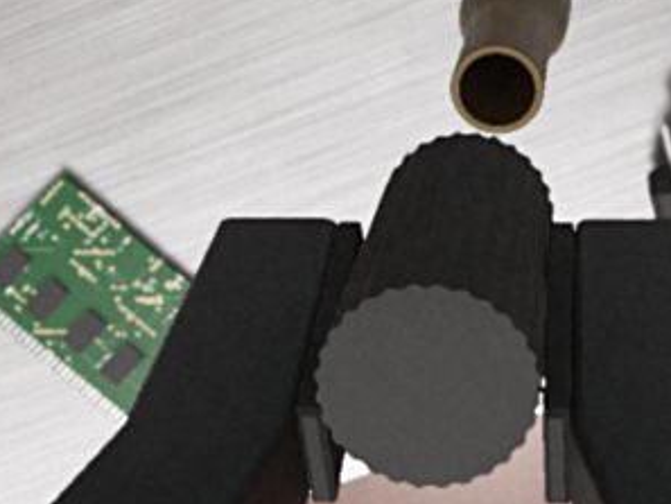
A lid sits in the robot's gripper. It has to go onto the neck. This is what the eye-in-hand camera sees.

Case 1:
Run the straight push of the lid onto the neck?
Yes. It's lined up and straight, so guide it straight on.
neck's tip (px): (497, 89)
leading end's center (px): (467, 213)
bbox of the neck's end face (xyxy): [449, 44, 544, 134]
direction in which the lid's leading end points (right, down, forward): [0.02, -0.27, 0.96]
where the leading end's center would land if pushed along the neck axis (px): (497, 87)
